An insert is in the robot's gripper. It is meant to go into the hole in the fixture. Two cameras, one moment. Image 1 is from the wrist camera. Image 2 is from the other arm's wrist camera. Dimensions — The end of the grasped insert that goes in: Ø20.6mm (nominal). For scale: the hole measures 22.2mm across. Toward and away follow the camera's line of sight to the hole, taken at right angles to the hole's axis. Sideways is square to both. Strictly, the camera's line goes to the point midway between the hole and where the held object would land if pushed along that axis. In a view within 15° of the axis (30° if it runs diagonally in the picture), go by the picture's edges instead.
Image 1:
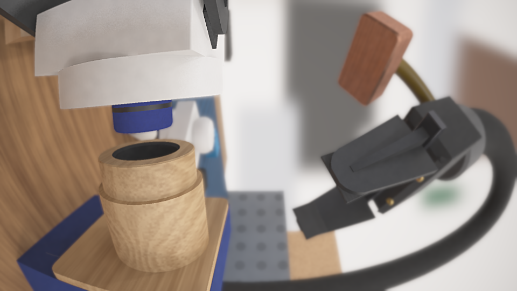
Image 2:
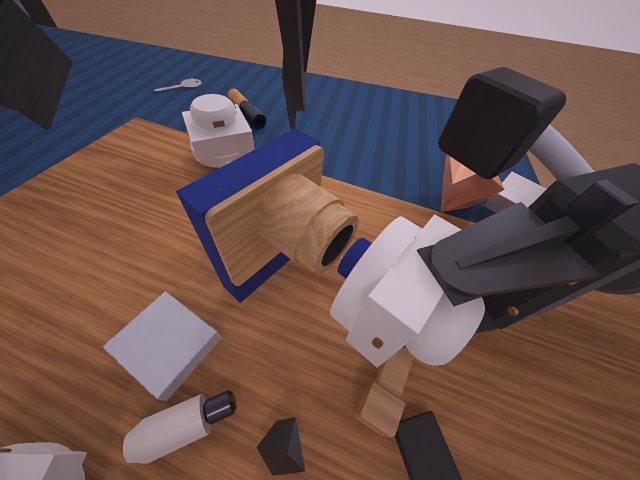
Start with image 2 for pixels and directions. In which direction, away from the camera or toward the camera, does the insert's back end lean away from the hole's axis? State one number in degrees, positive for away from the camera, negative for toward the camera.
0

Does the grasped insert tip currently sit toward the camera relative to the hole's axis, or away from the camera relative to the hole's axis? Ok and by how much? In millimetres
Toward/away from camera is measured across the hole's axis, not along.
0.0 mm

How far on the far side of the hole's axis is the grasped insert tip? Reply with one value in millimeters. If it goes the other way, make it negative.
0.0
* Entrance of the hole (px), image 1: [145, 149]
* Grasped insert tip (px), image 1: [143, 127]
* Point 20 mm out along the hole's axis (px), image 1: [141, 90]
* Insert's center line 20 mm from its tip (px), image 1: [140, 67]
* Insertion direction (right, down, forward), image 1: [0.00, 0.97, 0.25]
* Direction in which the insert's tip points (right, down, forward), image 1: [0.00, 0.97, 0.25]
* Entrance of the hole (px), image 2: [337, 245]
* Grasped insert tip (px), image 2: [350, 255]
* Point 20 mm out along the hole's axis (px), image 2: [372, 270]
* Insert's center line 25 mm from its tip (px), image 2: [396, 287]
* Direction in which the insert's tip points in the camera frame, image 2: [-0.76, -0.55, 0.35]
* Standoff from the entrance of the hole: 7.7 mm
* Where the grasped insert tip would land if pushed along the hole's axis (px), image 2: [337, 245]
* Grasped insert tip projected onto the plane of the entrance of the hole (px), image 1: [145, 149]
